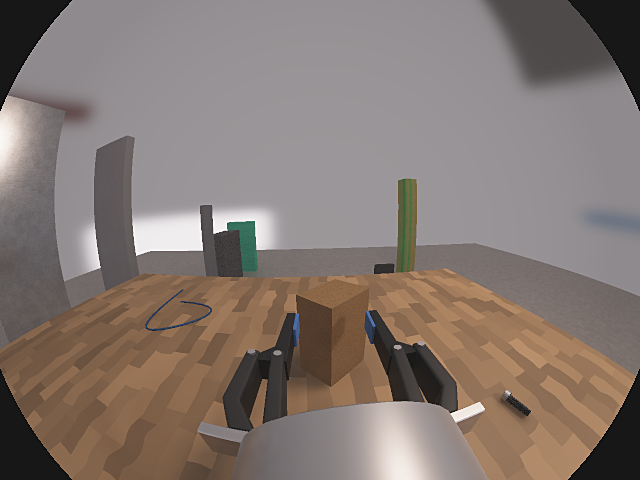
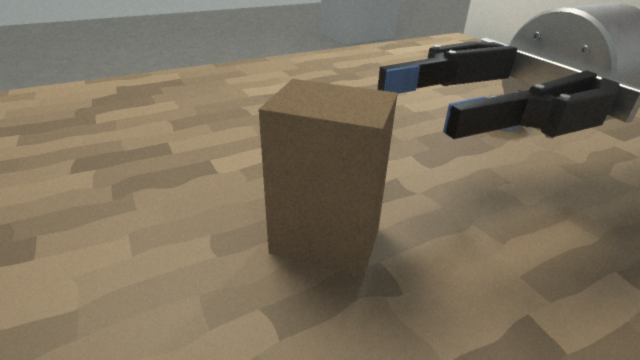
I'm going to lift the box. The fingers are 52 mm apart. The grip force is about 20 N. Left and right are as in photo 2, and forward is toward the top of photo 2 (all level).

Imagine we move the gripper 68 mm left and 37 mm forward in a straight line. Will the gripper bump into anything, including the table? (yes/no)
yes
